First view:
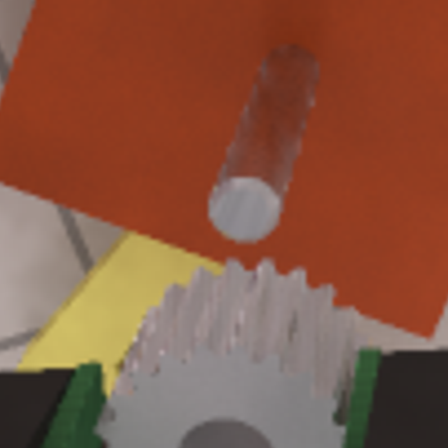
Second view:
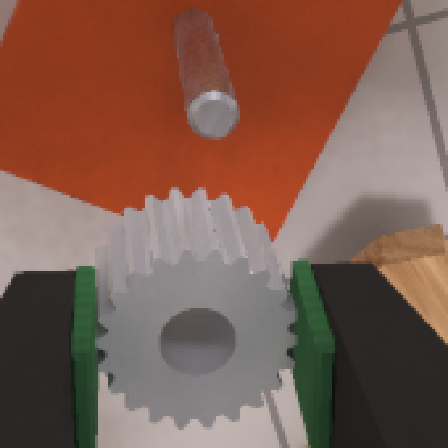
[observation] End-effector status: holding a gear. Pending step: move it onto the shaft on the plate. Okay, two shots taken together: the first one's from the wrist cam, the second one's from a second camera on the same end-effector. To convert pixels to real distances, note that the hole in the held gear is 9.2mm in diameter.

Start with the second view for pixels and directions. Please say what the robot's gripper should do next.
Shift the gear 0.0083 m to the right and 0.0019 m nearer to the camera. Then push it straight on.
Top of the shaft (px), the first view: [242, 213]
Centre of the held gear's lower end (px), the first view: [255, 368]
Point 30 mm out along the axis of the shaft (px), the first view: [196, 349]
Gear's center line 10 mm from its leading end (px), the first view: [236, 431]
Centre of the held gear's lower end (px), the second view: [185, 271]
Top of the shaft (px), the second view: [214, 118]
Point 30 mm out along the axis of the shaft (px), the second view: [236, 211]
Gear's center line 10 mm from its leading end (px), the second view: [193, 317]
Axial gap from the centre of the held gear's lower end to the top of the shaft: 0.0392 m
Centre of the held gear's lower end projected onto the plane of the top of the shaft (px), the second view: [168, 136]
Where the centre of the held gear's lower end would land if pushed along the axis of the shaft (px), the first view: [304, 187]
